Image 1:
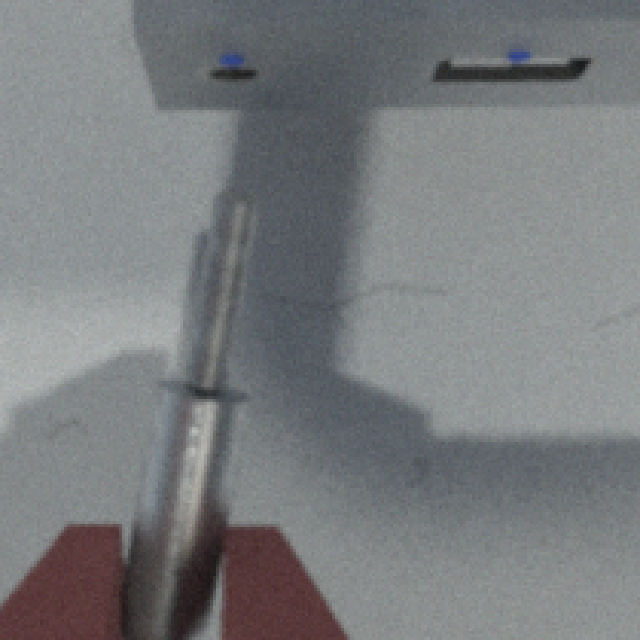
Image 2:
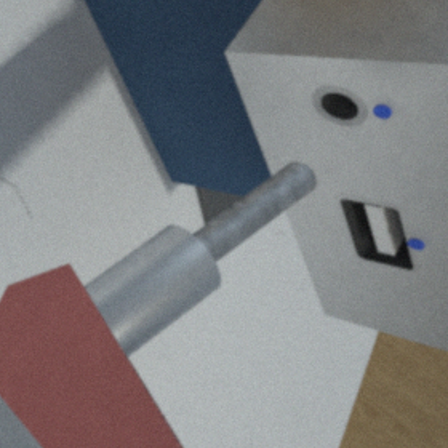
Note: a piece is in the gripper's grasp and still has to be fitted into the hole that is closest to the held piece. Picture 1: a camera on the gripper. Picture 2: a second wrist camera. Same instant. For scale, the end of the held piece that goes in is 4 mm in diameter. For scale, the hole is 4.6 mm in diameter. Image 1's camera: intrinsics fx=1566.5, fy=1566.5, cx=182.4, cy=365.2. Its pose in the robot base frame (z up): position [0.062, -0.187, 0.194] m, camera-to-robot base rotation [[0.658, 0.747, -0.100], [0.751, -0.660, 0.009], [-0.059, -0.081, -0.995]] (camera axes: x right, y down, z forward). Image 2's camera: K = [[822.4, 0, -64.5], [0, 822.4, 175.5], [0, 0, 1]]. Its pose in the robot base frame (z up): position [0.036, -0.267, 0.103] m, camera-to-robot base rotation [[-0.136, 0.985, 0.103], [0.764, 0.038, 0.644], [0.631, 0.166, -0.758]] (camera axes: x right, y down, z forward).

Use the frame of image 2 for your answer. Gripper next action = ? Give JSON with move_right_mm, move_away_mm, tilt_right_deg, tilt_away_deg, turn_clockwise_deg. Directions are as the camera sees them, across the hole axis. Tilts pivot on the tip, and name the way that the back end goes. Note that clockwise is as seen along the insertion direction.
{"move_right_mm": -0.8, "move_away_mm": 0.0, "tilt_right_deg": 17, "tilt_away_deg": 2, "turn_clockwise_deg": 0}

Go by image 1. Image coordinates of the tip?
(238, 193)

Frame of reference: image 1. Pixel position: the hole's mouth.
(233, 74)

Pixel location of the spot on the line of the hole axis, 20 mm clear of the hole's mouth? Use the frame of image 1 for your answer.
(233, 297)

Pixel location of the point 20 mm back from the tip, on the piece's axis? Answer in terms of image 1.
(200, 412)

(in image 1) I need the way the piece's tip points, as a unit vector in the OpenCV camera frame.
[0.17, -0.97, -0.17]

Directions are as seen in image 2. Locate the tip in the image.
(305, 173)

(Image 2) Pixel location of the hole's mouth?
(339, 106)

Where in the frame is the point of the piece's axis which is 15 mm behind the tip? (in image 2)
(211, 243)

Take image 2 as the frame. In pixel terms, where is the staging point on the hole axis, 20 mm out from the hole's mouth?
(262, 227)

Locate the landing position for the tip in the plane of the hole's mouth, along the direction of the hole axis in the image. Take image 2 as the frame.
(346, 109)

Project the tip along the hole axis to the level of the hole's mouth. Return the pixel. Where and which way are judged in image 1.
(238, 71)
